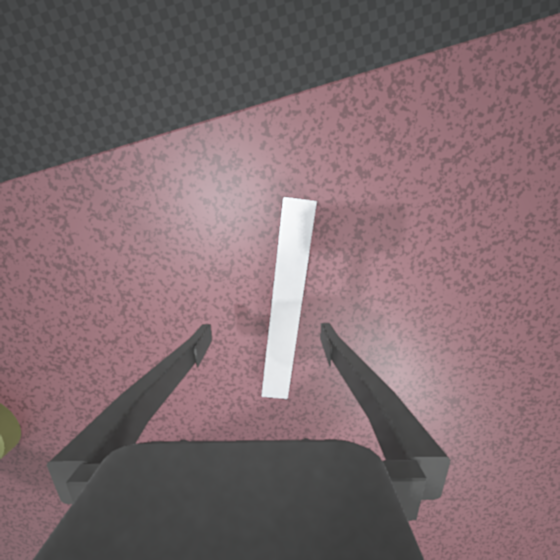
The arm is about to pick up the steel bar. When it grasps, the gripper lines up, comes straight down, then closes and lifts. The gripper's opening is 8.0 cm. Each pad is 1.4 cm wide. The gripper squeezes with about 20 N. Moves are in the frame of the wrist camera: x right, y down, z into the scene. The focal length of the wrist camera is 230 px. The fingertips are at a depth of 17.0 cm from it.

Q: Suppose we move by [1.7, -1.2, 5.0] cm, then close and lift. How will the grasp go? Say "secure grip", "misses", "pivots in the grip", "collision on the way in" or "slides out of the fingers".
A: secure grip

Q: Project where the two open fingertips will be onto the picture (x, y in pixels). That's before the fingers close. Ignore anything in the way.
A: [245, 307] and [329, 307]
